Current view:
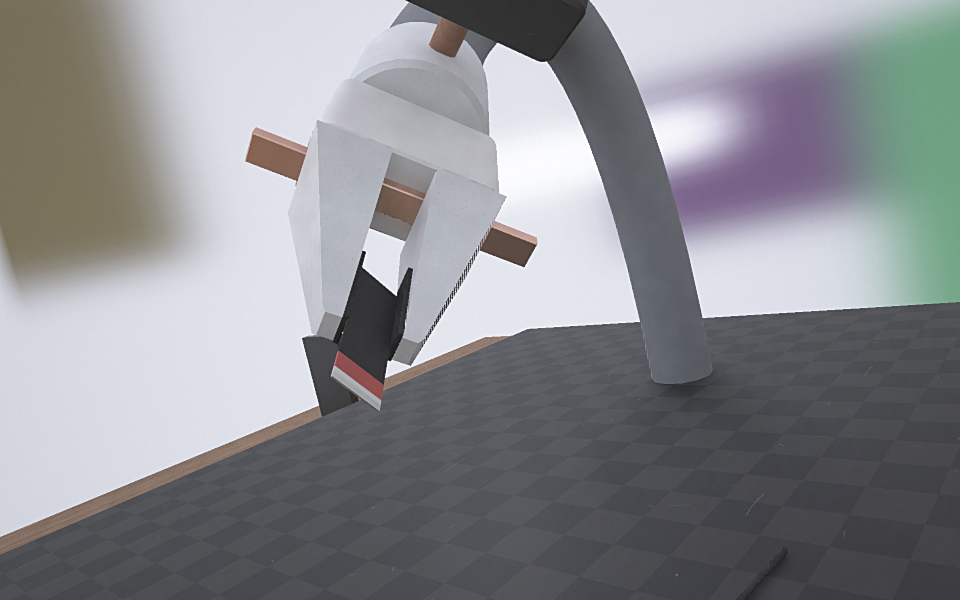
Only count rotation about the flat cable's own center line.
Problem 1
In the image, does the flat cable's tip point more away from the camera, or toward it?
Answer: toward
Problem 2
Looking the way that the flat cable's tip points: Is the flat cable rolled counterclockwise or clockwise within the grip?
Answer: counterclockwise
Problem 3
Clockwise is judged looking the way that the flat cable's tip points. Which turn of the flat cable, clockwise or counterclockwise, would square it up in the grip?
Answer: clockwise
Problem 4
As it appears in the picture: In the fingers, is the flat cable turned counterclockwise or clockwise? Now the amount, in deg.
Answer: 24° clockwise
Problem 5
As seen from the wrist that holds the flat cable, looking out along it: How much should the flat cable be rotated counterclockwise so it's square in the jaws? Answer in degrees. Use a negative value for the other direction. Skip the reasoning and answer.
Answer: -24
